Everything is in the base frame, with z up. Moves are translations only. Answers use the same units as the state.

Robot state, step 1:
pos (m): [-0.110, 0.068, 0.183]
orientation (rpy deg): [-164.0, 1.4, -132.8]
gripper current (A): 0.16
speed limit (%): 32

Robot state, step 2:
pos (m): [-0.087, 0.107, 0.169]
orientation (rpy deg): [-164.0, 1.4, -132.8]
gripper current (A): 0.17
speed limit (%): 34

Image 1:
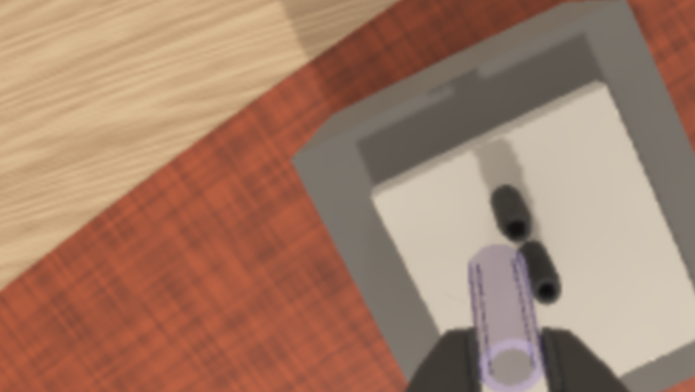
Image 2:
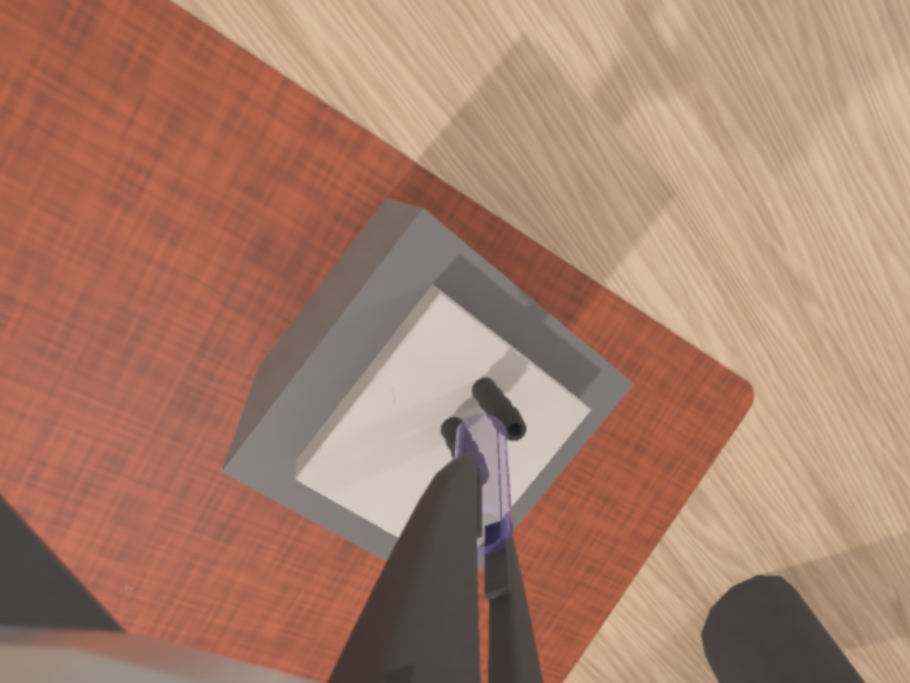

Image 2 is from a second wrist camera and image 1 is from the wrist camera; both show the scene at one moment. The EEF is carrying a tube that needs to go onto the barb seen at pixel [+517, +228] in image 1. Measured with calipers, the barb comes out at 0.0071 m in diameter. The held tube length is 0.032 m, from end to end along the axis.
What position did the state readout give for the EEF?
[-0.087, 0.107, 0.169]
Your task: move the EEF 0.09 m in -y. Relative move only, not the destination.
[0.000, -0.090, 0.000]
